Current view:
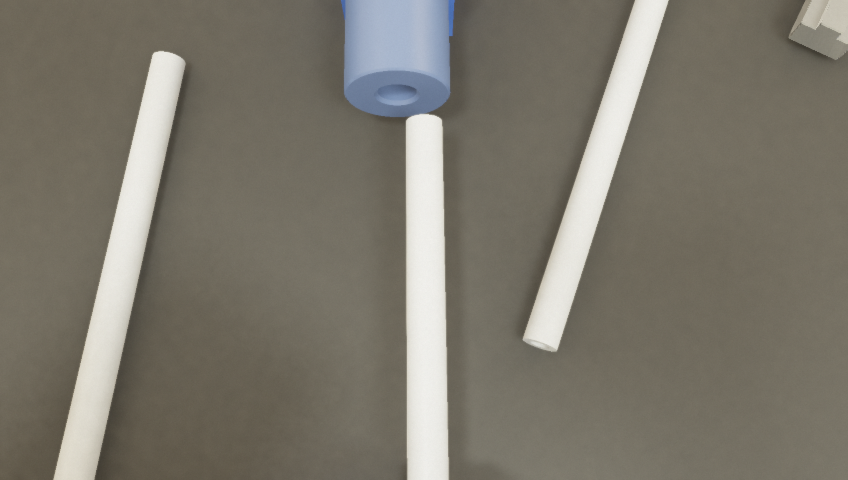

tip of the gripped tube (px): (424, 122)
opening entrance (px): (397, 95)
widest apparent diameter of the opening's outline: 39 px
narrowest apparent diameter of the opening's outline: 18 px
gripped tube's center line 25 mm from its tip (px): (425, 246)
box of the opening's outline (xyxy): [377, 86, 416, 103]
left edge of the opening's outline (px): (377, 95)
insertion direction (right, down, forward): [-0.01, -0.96, 0.27]
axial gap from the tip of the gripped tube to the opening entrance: 6.0 mm
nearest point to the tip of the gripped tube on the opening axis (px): (397, 123)
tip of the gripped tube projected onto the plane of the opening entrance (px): (423, 94)
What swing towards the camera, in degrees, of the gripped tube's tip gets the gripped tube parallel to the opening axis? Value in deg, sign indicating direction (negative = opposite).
0
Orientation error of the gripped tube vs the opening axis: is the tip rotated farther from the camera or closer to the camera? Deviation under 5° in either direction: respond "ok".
ok
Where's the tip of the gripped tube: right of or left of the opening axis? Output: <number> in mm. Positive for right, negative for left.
5.2
